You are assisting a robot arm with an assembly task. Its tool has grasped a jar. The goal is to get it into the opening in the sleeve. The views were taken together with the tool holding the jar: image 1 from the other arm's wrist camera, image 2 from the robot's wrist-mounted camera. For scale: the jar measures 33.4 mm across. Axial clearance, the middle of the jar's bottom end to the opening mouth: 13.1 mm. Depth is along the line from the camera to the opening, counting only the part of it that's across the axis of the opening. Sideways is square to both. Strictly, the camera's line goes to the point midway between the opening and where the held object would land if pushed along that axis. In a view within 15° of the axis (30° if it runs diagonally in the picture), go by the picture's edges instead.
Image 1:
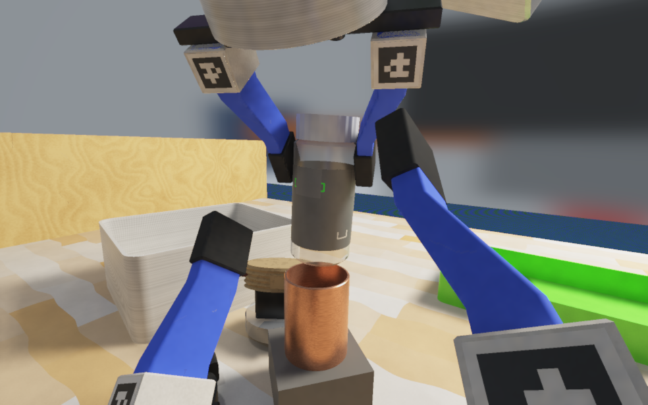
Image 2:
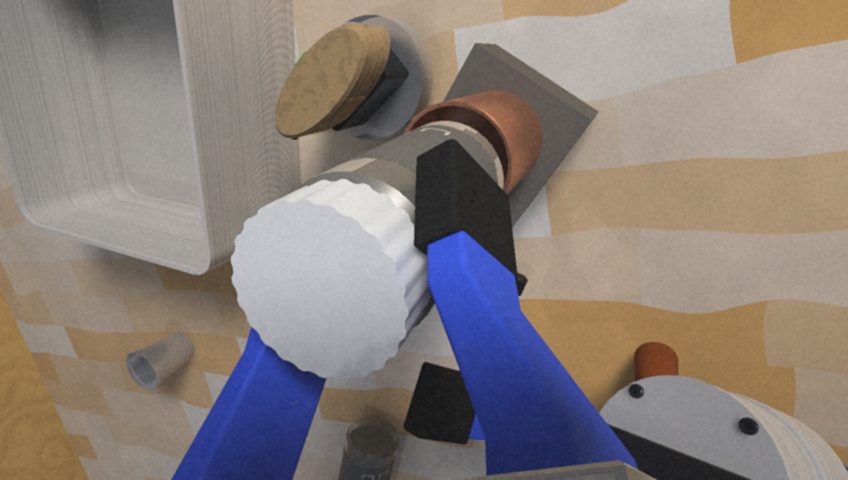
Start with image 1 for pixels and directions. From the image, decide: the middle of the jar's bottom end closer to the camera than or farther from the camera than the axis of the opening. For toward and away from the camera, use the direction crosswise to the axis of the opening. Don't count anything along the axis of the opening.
closer
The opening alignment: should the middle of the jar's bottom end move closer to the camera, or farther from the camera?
farther
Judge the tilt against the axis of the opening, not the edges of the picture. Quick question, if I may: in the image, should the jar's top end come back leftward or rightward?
It should come back 2° leftward.
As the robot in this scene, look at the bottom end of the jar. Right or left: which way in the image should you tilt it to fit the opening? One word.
right
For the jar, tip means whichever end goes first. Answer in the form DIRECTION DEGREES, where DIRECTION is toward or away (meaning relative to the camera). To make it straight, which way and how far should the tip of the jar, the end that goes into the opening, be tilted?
toward 4
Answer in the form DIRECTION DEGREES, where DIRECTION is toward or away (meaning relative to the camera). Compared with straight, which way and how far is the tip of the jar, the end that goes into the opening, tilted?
away 4
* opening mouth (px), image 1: [317, 273]
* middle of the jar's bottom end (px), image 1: [319, 254]
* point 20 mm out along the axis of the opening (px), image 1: [317, 241]
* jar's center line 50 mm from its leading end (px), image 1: [325, 166]
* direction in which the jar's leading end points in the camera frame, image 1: [-0.06, 0.97, 0.25]
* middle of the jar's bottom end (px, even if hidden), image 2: [448, 177]
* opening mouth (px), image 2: [452, 163]
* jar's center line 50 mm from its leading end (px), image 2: [380, 237]
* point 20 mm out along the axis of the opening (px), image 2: [428, 177]
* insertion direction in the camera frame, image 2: [0.40, -0.33, 0.85]
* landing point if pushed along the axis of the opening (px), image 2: [462, 168]
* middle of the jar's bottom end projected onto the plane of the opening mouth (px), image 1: [319, 276]
